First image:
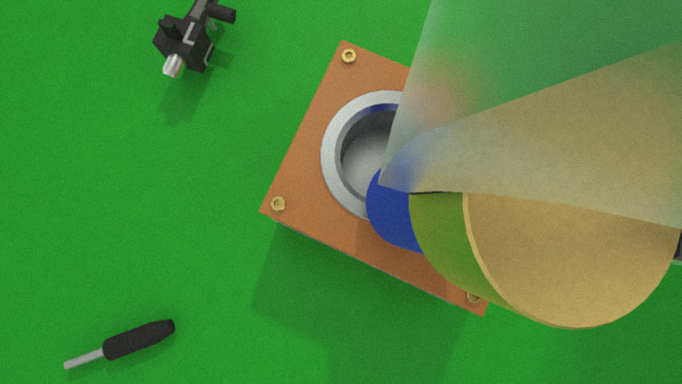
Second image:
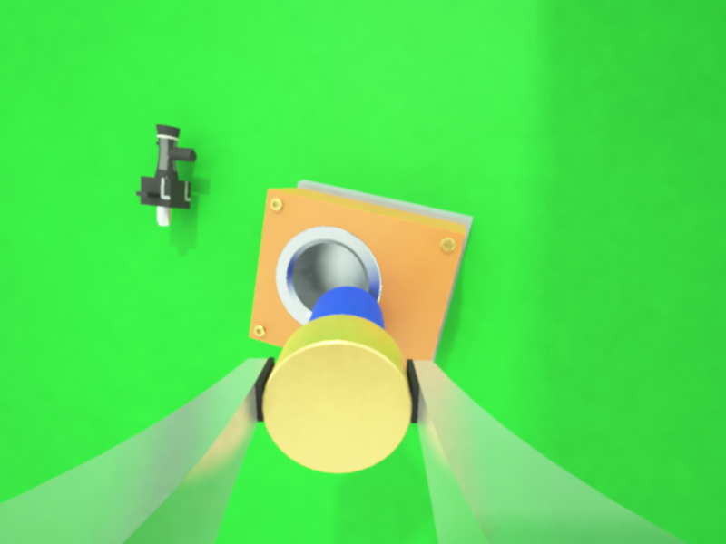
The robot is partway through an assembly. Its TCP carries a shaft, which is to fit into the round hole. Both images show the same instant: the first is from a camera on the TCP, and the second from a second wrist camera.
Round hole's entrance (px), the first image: (387, 154)
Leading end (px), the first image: (409, 202)
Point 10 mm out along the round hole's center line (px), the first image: (391, 147)
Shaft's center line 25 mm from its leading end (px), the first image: (447, 201)
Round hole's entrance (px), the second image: (326, 282)
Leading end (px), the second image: (347, 320)
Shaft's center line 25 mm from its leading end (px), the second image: (344, 345)
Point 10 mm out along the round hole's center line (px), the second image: (318, 288)
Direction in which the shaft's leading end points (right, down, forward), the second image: [-0.01, -0.24, 0.97]
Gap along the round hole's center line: 3.8 mm
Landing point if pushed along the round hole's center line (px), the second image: (349, 317)
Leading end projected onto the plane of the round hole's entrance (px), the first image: (407, 203)

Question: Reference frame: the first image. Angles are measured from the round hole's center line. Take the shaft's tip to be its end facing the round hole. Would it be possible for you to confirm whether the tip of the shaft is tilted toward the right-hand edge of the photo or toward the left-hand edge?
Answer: It is tilted toward the left-hand edge.

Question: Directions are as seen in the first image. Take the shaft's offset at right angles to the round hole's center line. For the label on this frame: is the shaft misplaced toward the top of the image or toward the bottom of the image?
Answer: Bottom

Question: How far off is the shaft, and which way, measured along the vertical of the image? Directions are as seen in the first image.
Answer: 16.9 mm toward the bottom

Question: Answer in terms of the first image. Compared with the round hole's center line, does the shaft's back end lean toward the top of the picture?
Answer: No

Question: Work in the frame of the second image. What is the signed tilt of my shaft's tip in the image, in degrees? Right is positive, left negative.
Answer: -14°

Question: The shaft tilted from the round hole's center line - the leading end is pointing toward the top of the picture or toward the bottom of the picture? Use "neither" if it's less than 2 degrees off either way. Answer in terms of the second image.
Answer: neither

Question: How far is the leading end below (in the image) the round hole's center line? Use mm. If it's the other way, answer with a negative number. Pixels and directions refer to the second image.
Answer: 14.9

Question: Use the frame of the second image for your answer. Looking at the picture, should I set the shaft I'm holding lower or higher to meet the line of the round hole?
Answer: higher
